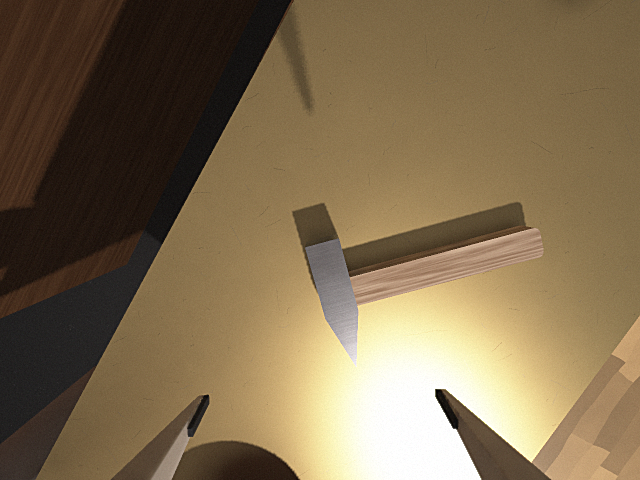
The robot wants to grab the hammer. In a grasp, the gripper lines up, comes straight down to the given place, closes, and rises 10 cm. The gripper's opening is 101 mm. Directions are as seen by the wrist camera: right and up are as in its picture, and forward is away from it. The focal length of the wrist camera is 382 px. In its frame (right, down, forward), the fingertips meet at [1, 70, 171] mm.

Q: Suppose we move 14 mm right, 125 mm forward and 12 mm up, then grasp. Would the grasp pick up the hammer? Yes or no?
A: Yes

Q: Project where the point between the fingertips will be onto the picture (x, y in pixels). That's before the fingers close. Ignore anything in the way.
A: [339, 314]

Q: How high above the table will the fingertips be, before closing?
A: 19 mm

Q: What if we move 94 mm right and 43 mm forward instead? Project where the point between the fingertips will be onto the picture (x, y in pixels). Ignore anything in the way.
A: [489, 364]

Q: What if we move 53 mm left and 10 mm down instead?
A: [205, 418]

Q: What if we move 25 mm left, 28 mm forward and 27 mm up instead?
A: [273, 322]

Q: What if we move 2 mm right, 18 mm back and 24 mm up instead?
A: [328, 354]

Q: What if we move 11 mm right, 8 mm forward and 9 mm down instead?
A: [344, 407]

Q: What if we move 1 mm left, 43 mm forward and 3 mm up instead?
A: [319, 357]

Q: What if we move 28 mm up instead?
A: [322, 332]

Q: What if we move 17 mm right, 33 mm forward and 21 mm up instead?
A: [353, 331]
